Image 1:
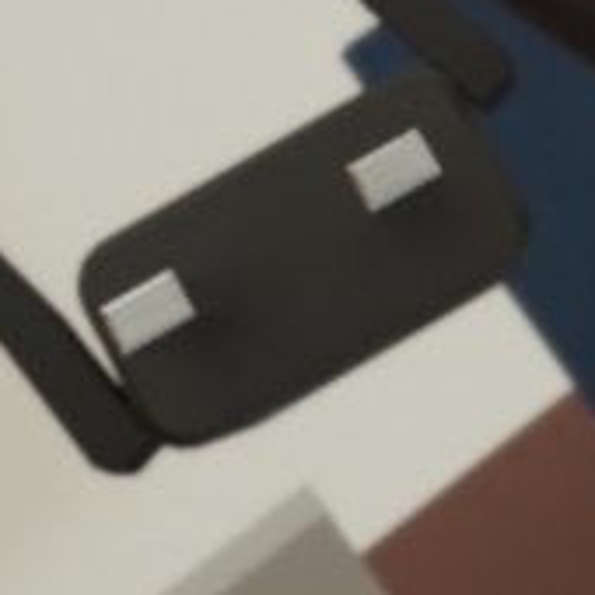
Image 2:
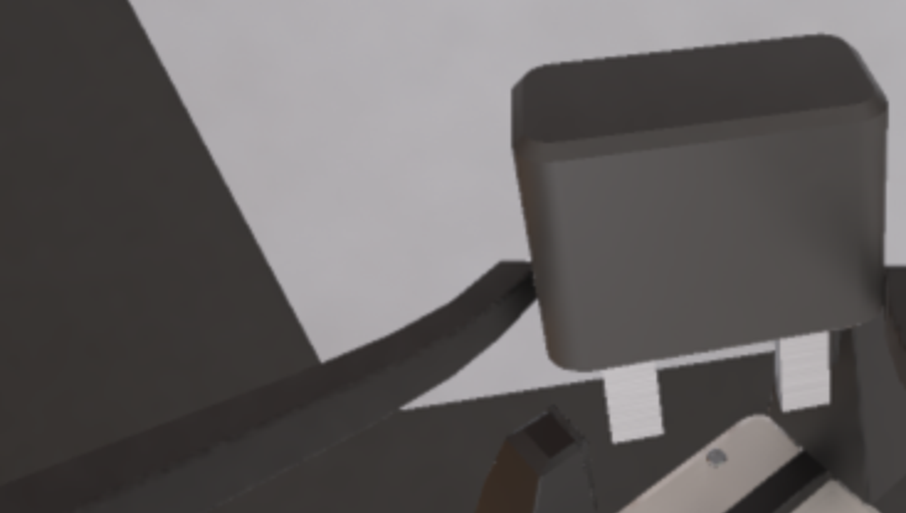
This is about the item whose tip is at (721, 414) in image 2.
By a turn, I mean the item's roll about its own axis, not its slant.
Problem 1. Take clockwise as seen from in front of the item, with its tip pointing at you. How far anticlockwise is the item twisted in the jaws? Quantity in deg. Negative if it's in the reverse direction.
-16
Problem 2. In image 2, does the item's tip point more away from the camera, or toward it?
Away
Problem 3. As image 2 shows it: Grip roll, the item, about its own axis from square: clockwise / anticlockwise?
Anticlockwise
